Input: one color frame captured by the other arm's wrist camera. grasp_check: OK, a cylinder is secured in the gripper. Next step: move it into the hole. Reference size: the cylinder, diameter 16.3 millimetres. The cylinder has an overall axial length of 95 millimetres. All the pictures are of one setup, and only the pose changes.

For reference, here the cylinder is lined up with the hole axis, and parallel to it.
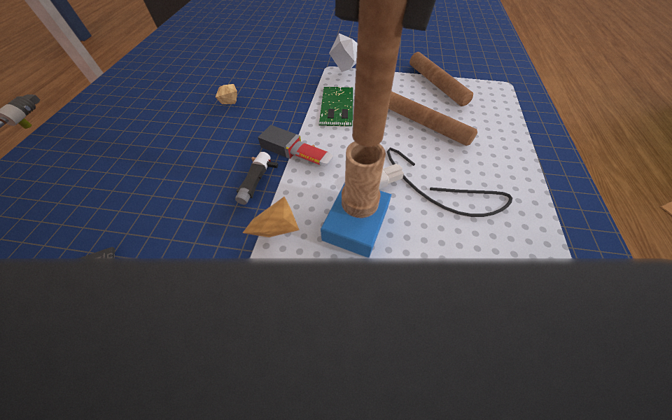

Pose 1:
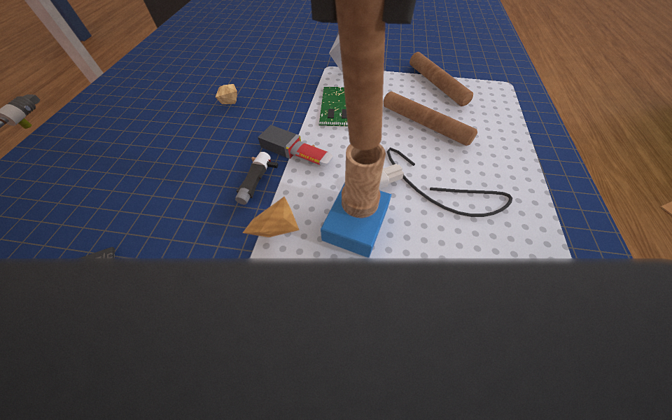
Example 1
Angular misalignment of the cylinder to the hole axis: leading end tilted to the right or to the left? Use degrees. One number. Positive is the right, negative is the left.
6.2

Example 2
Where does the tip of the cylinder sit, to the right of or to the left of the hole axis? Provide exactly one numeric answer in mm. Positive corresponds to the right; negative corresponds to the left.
-0.8
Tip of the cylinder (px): (365, 141)

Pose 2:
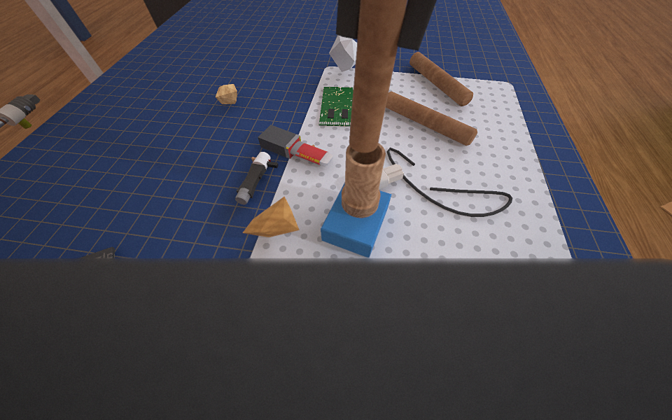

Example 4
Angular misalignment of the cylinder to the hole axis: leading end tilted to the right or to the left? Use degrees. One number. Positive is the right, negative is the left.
-1.7

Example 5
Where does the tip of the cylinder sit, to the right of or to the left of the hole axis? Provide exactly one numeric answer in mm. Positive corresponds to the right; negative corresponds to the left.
-1.9
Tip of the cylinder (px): (363, 145)
